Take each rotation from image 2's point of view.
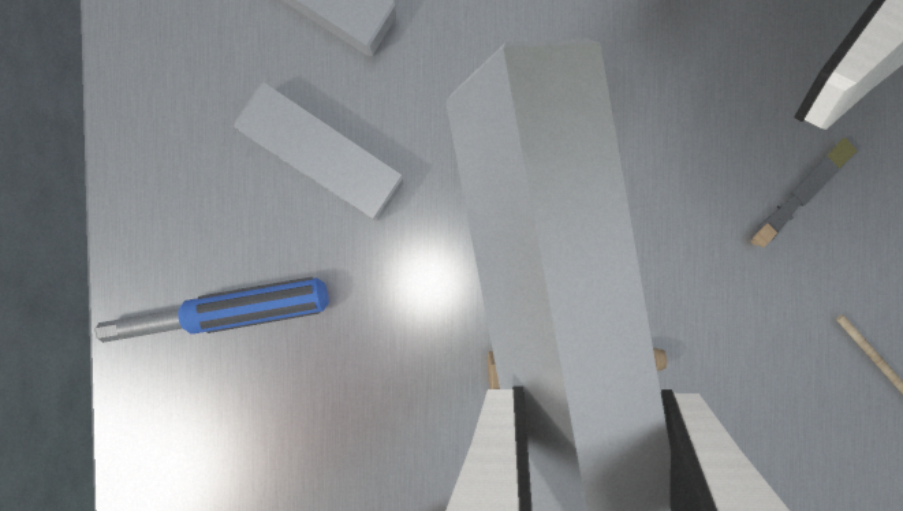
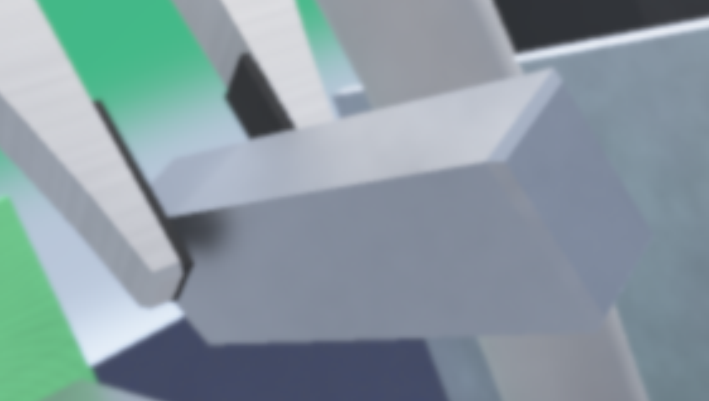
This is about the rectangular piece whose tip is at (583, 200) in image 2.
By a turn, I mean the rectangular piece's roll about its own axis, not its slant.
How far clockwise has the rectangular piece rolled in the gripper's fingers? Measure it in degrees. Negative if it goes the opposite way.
-22
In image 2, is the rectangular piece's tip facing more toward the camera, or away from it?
toward
